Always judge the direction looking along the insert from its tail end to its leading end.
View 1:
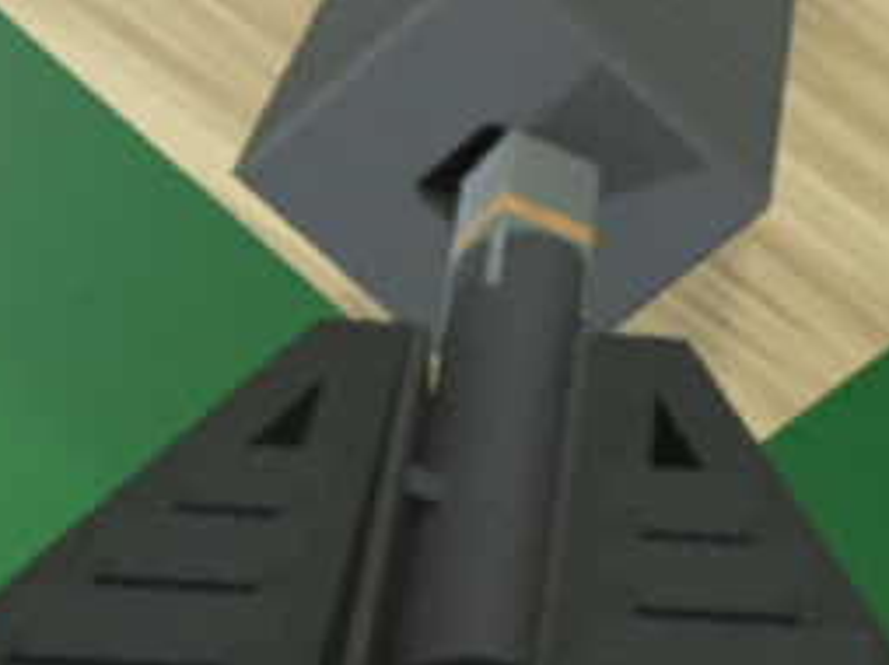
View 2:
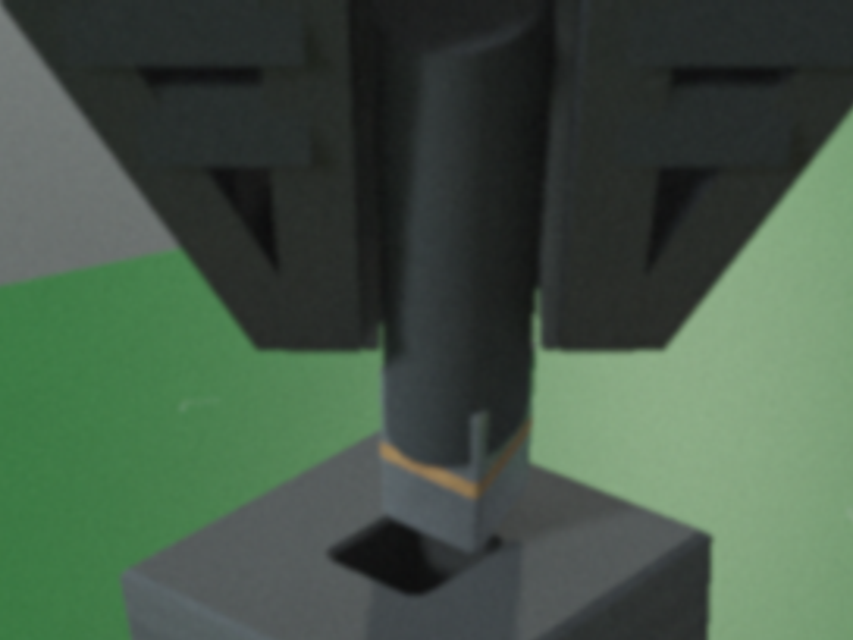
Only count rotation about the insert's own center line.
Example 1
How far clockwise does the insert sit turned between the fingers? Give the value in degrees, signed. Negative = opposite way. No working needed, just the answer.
31
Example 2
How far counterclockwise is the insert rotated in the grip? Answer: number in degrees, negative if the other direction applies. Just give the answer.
-31
